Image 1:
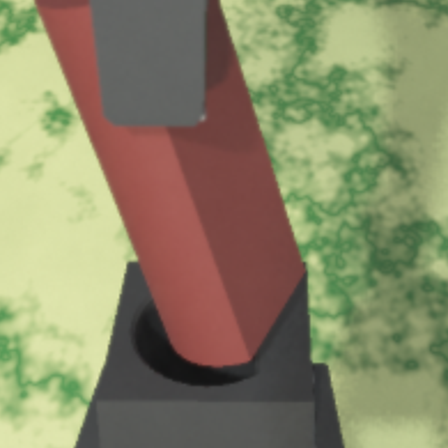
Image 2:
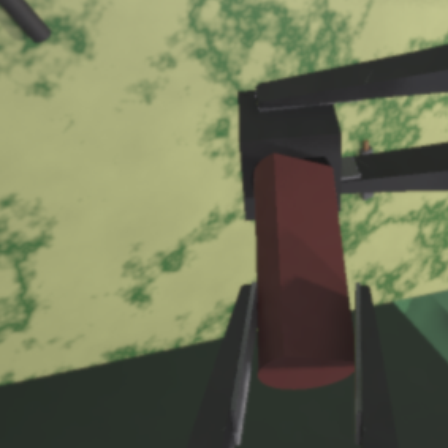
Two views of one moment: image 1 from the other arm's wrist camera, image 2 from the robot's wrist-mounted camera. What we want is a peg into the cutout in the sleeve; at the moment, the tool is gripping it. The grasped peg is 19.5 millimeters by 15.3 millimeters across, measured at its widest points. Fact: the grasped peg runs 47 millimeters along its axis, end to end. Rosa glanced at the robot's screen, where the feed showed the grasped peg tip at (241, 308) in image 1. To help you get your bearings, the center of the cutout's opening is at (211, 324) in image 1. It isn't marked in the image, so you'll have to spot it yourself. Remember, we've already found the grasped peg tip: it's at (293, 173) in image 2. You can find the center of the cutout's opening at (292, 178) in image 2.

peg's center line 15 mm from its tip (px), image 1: (207, 212)
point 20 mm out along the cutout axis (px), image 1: (209, 194)
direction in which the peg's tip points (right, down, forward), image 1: [0.26, 0.89, 0.38]
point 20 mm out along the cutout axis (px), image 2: (299, 233)
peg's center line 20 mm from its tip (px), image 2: (299, 245)
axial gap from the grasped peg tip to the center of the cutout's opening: 2.8 mm
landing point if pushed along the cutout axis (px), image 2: (292, 166)
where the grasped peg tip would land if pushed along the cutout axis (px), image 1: (241, 325)
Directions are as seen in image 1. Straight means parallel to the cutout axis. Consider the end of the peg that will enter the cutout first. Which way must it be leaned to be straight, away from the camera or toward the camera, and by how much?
Away from the camera, 2.6°
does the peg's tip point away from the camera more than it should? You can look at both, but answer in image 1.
no
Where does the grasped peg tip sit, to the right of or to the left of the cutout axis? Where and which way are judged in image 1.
right
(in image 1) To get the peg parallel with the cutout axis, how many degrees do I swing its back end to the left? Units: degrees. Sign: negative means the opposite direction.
-15.8
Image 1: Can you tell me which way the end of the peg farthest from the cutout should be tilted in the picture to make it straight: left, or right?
Right
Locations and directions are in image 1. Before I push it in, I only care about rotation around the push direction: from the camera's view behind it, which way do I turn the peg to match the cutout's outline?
Counterclockwise
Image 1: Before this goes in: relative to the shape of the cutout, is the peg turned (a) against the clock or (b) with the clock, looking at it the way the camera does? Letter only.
b
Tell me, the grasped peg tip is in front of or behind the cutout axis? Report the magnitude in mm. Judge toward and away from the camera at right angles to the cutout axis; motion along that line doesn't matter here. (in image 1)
0.4 mm in front
